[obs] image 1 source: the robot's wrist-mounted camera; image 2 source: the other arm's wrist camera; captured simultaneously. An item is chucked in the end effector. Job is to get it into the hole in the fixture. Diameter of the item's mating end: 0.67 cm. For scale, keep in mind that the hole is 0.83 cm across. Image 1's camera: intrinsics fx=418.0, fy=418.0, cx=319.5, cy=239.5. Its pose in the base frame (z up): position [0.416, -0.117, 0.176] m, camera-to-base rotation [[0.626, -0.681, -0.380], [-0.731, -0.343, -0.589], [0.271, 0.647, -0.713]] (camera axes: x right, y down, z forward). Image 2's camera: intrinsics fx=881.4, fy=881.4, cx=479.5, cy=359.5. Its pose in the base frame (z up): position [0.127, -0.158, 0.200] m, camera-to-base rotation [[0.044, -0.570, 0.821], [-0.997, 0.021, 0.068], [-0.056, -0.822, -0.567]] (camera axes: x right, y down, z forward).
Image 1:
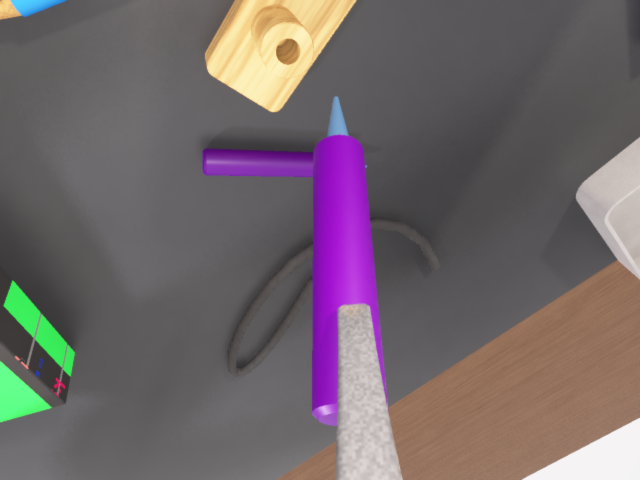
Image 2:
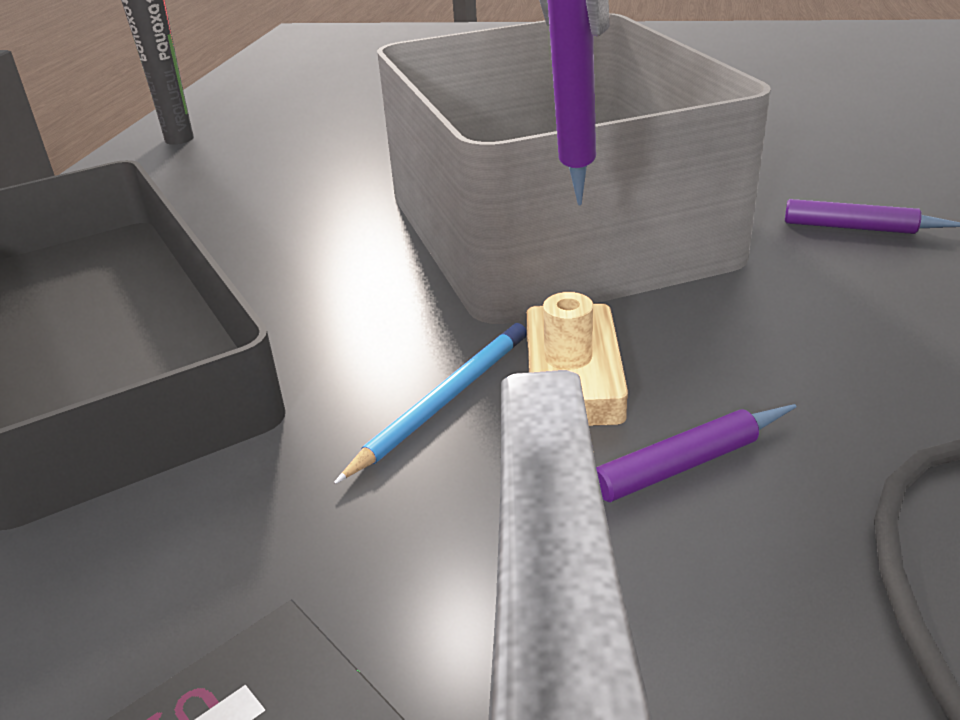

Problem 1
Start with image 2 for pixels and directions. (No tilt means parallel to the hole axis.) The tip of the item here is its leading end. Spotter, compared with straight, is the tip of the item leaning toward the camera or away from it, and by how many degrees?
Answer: Away from the camera, 19°

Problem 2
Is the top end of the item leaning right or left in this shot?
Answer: Left.

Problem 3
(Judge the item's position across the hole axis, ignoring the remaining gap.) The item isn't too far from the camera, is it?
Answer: Yes, it is.
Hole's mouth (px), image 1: (288,51)
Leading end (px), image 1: (335,98)
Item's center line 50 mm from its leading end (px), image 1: (342,254)
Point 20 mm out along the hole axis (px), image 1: (303,74)
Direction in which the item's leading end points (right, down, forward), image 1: [-0.01, -0.81, 0.58]
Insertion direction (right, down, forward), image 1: [-0.27, -0.65, 0.71]
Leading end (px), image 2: (579,204)
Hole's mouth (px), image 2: (568,304)
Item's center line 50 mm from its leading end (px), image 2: (573,79)
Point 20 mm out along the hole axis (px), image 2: (568,254)
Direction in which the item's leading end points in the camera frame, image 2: [0.13, 0.58, 0.80]
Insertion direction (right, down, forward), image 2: [0.06, 0.82, 0.57]
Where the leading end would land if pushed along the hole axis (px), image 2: (578,300)
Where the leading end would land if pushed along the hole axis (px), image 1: (302,52)

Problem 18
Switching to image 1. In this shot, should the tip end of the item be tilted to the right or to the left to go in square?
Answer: It should be tilted to the left.

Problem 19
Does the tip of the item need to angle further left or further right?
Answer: Further left
